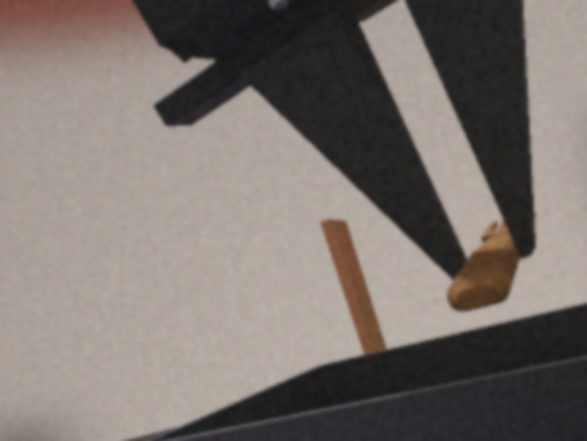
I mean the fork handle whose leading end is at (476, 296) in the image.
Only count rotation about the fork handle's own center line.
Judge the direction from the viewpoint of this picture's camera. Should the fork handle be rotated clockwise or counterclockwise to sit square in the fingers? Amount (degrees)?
Counterclockwise, 11°
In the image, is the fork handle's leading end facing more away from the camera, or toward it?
Toward
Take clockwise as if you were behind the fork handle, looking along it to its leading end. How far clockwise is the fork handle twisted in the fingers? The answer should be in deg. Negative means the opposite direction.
-11
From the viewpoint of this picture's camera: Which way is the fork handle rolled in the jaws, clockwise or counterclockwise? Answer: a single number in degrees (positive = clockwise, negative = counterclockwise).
11
